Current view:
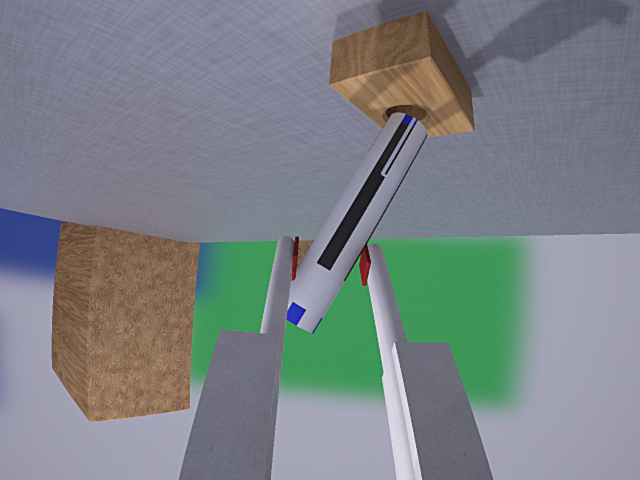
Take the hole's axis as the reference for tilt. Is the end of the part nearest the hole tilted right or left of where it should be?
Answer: right
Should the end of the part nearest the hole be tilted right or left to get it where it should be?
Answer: left
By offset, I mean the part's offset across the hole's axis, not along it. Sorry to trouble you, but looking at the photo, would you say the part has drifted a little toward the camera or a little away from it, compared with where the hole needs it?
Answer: toward
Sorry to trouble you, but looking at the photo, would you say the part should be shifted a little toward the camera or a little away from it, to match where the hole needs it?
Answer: away
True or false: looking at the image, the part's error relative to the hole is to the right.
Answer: True
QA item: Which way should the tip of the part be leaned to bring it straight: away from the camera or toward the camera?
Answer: The tip should be leaned 7.9° toward the camera.
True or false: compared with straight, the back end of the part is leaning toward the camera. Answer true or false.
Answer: true
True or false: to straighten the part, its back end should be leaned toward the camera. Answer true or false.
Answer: false
